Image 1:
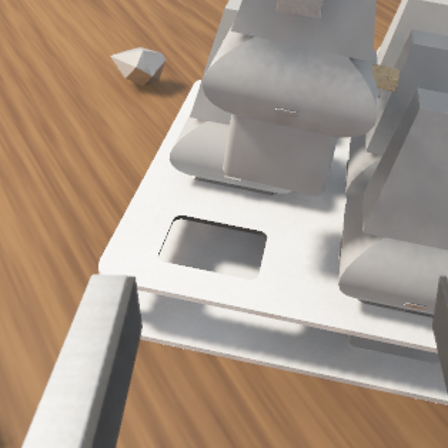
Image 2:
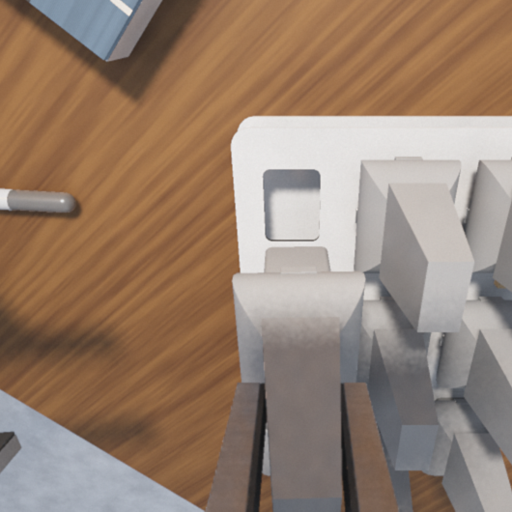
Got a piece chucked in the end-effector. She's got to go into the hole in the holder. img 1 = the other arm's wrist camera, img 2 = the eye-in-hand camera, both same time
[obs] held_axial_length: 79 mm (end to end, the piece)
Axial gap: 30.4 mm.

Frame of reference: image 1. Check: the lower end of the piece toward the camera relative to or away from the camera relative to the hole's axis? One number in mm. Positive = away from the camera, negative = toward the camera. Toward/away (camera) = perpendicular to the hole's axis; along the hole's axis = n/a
+1
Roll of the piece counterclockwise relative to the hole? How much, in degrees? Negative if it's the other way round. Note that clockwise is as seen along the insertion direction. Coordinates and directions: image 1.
0
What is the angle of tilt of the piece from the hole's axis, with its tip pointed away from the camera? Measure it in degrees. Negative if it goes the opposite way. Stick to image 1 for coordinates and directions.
-1
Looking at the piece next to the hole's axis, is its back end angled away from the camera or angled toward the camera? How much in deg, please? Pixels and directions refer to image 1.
1 degree away
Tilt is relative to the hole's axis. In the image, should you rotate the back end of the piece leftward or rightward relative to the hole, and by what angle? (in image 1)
Leftward, 2°
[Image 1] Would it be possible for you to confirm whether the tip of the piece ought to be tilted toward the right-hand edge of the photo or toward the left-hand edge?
It ought to be tilted toward the right-hand edge.
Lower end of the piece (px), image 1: (276, 167)
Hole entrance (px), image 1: (214, 245)
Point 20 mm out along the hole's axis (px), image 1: (221, 191)
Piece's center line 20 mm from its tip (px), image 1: (289, 104)
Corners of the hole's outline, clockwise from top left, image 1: (175, 213), (268, 232), (257, 281), (155, 260)
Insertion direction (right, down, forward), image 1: [-0.15, 0.88, 0.45]
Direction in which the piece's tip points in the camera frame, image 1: [-0.18, 0.89, 0.42]
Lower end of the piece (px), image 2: (296, 281)
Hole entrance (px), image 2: (291, 206)
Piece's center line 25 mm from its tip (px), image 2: (298, 330)
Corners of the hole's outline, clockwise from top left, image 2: (262, 169), (320, 169), (319, 241), (265, 241)
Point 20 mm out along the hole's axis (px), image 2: (290, 229)
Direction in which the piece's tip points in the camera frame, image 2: [-0.03, -0.50, 0.87]
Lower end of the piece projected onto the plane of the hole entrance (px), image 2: (297, 240)
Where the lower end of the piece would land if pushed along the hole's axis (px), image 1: (262, 251)
